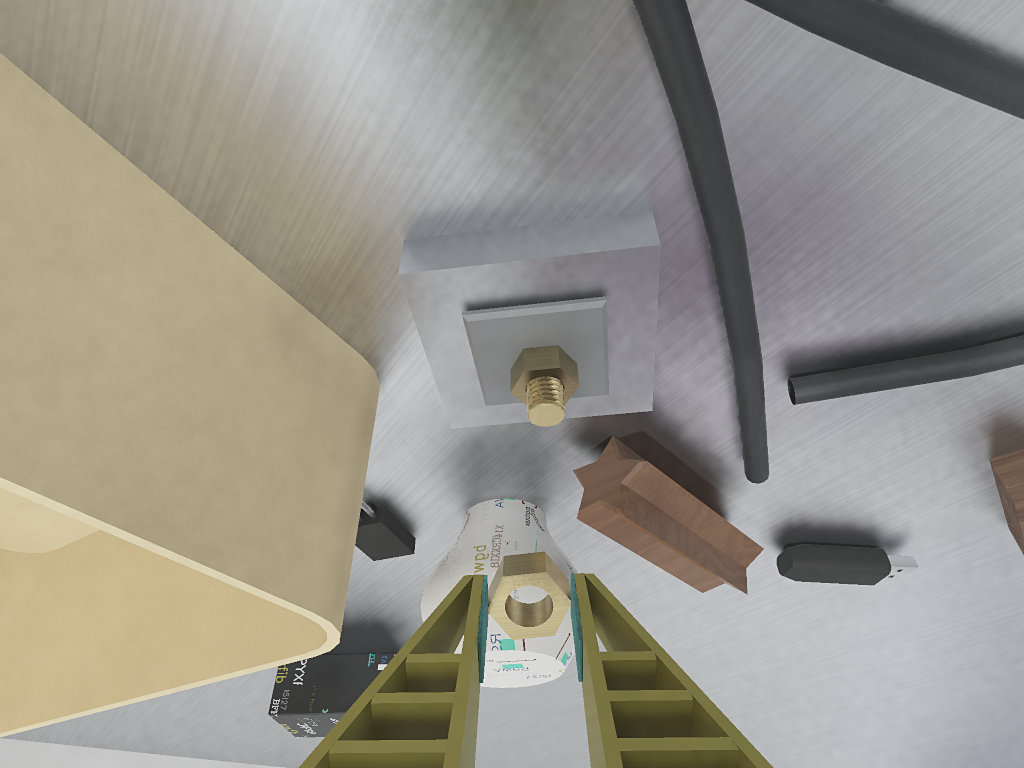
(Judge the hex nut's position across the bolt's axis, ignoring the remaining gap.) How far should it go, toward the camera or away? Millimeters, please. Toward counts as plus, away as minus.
+7 mm
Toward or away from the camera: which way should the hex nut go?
Toward the camera
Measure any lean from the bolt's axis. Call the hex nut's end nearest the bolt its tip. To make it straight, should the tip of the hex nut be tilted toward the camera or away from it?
The tip should be tilted 33° toward the camera.
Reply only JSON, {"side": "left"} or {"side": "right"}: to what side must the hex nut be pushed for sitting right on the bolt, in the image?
{"side": "right"}
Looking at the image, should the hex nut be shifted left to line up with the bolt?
No
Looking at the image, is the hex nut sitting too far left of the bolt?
Yes
